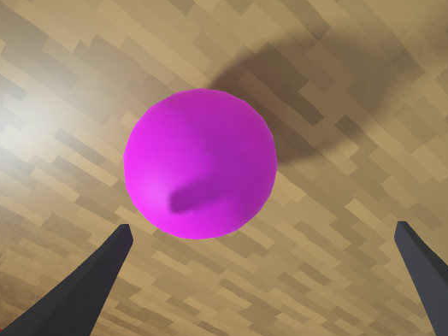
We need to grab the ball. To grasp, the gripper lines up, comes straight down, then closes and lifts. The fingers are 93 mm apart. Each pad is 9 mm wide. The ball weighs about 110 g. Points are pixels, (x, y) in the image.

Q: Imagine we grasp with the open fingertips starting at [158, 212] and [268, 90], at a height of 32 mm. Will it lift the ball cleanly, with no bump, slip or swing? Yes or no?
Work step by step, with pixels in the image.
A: Way in: clear.
The fingers overlap it by 40 mm from their tips.
Width at the pads: 71 mm
Once gripped, the pads press on it head-on.
Weight: about 110 g
Center of mass: [204, 162], 1 mm horizontally from the middle of where it's gripped
The pads can hold that.
Answer: Yes
